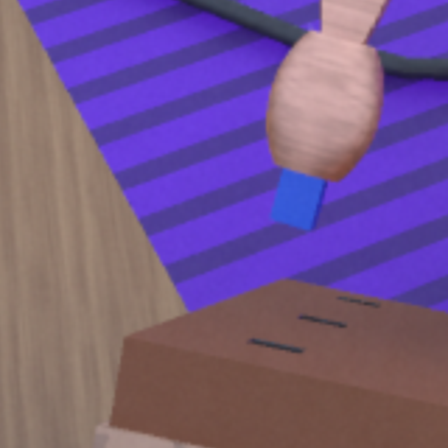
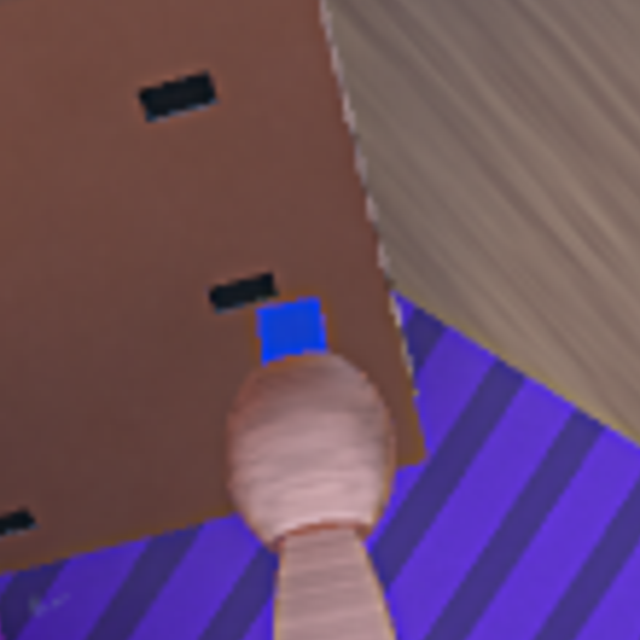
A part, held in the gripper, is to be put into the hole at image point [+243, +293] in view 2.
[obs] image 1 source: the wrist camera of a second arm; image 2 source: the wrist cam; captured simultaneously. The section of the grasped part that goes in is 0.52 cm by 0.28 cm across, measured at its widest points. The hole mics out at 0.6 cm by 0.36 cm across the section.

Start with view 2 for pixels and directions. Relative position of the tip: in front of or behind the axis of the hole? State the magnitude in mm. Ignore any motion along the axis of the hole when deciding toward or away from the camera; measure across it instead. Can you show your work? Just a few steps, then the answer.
View 2: tip at x=289, y=312, hole at x=243, y=293
View 1: tip at x=292, y=224, hole at x=322, y=321
Let g be the gap along the axis, d the offset away from view 2's camera, and s the offset to the right in view 2
s ≈ 3.7 mm
In view 2 it looks 2.5 mm out along the axis: 0.75 g + 0.66 d - 0.01 s = 2.5
In view 1 it looks 10.9 mm out along the axis: 0.99 g + 0.14 d + 0.03 s = 10.9
Solving: g = 12.3 mm, d = -10.2 mm
=> 10.2 mm in front
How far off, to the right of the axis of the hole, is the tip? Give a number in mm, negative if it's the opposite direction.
+3.7
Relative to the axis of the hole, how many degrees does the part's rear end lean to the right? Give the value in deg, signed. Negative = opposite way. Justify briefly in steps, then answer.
Tip at x=289, y=312
20 mm back along its center line: x=316, y=505
If it were straight, that would be at x=339, y=500
The difference has a component of 24.0 px to the left
At about 12.82 px/mm, that's 24.0 / 12.82 = 1.9 mm
Its rear end leans asin(1.9 / 20) = 5° that way, so its tip points to the right
=> -5
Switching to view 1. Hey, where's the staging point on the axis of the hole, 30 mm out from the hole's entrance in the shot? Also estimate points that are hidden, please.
x=365, y=88
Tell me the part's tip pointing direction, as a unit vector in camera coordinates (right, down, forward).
[-0.27, 0.95, 0.15]
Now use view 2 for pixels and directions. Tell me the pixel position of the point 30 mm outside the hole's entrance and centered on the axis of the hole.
x=306, y=554
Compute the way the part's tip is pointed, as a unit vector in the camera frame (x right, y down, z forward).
[-0.13, -0.66, 0.74]
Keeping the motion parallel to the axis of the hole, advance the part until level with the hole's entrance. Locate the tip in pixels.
x=263, y=212
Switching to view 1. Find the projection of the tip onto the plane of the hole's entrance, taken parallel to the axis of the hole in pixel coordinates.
x=274, y=322
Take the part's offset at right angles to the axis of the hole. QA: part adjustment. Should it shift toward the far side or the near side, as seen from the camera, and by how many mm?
Far side, 9.0 mm
